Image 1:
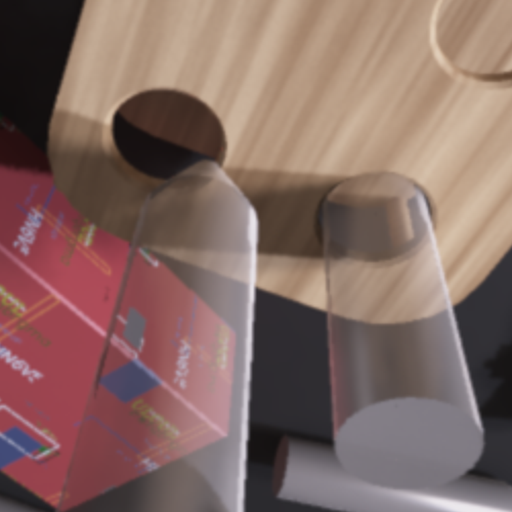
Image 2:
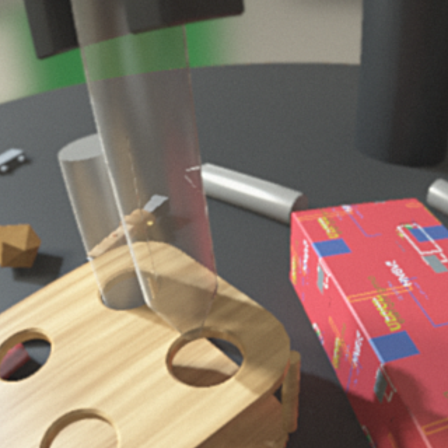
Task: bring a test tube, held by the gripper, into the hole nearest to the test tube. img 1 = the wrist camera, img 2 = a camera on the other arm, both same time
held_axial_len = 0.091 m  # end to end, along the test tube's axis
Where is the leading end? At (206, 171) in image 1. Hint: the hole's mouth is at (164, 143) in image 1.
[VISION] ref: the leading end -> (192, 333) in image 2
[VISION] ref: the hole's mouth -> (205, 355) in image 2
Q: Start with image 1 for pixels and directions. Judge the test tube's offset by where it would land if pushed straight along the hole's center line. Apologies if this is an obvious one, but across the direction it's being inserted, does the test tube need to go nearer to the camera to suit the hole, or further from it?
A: nearer
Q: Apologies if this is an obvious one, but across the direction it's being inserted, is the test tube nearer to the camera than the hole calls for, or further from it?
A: further
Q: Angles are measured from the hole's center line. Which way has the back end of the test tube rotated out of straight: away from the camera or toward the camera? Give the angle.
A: Toward the camera, 2°
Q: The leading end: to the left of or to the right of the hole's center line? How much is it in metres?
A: right, 0.008 m
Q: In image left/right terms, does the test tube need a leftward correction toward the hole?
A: Yes
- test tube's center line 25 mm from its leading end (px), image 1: (193, 254)
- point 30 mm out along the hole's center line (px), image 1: (136, 248)
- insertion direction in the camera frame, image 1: [0.09, -0.59, 0.80]
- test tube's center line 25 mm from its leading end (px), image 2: (175, 265)
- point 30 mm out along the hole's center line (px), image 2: (189, 267)
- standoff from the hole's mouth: 0.000 m
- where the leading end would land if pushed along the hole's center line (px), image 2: (192, 334)
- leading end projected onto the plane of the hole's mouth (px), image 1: (206, 170)
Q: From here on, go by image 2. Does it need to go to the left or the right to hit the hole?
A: right
